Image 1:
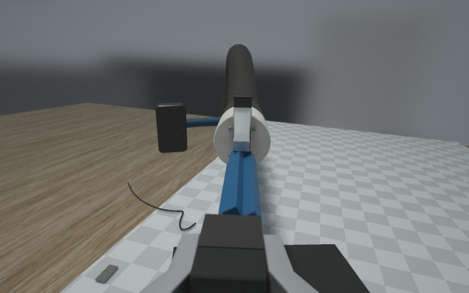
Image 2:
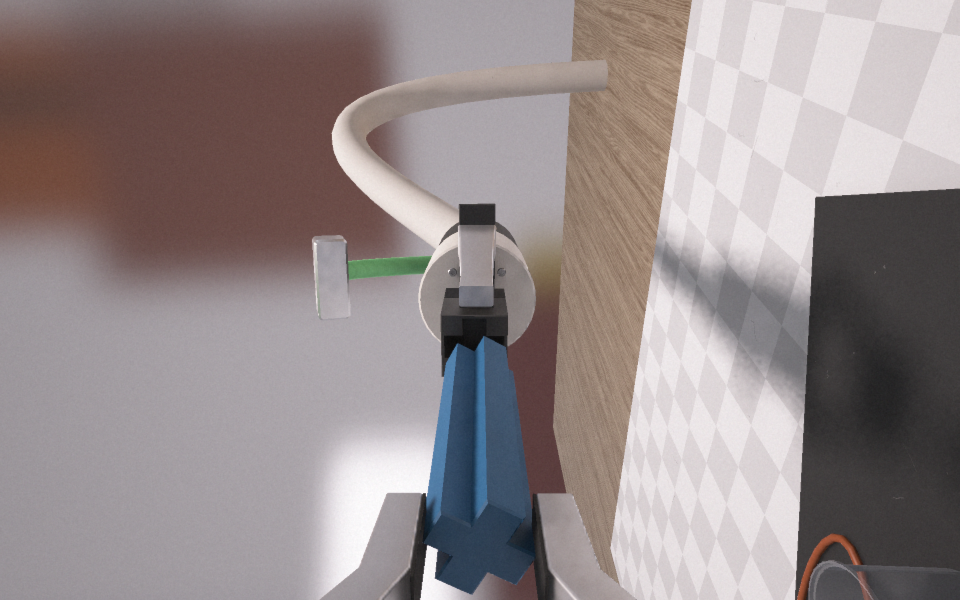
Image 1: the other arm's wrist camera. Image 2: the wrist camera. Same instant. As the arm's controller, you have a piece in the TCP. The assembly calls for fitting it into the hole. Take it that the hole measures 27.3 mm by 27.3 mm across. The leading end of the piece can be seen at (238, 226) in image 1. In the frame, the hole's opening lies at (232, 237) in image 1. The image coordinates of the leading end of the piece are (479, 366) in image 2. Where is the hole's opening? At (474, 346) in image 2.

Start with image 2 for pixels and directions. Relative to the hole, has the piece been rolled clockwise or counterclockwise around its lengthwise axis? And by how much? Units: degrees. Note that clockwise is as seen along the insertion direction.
29° clockwise
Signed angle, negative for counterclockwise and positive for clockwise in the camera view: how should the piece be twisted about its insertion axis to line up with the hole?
-29°
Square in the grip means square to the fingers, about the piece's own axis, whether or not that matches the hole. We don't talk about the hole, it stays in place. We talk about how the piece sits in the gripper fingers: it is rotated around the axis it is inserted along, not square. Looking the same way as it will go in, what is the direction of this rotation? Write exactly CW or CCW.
CW
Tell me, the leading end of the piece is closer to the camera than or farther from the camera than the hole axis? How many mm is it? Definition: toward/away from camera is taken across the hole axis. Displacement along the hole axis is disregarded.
3.2 mm farther
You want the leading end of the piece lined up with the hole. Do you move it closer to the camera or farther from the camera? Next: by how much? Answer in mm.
3.2 mm closer
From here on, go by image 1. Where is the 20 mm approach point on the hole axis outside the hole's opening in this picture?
(234, 218)
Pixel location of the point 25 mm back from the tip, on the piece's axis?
(239, 205)
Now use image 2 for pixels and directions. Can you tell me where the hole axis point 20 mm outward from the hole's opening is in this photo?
(473, 364)
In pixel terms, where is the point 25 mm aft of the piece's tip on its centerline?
(479, 392)
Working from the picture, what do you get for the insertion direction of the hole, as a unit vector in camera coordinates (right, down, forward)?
[0.01, -0.31, 0.95]
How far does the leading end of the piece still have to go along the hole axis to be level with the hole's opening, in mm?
14.9 mm
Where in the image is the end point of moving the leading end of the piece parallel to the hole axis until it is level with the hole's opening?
(479, 353)
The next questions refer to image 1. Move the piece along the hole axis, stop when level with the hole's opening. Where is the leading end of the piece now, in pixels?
(238, 241)
